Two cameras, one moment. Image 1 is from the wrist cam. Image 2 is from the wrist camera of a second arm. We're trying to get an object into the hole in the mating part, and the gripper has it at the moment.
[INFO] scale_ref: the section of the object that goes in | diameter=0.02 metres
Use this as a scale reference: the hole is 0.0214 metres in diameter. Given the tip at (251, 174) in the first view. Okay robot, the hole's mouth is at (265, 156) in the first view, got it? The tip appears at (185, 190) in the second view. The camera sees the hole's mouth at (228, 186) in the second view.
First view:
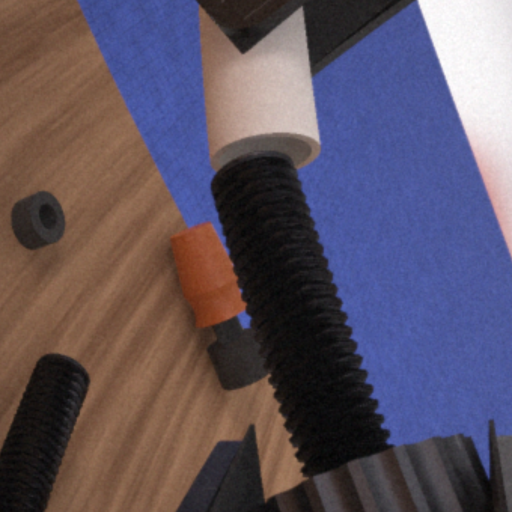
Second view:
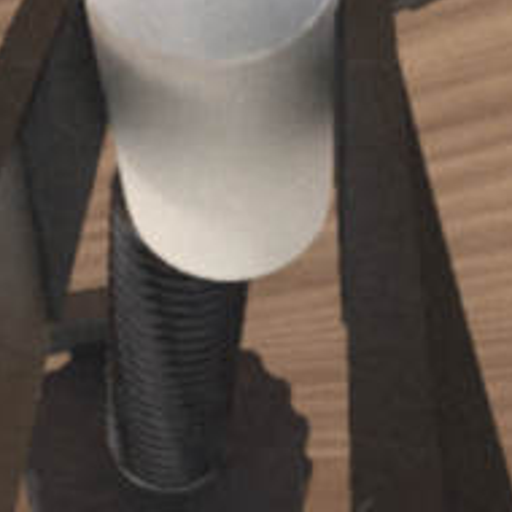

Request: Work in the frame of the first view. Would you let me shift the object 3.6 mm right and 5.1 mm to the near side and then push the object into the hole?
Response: No. That move goes the wrong way. Tilt the object's rear end 8.8 degrees left and 8.7 degrees to the far side, pivoting on its tip. Shift the object 3.6 mm right and 5.1 mm to the far side. Then guide it straight in.
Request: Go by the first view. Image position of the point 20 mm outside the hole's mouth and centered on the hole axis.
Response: (276, 240)
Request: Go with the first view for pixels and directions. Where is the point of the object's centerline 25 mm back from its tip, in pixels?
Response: (283, 274)
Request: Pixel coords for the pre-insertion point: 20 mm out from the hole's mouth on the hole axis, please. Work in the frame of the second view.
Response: (234, 251)
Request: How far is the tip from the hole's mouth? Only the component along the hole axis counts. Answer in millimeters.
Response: 5.8 mm
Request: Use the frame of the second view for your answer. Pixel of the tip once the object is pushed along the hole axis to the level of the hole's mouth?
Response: (182, 169)
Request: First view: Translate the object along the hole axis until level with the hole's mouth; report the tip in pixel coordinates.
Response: (249, 150)
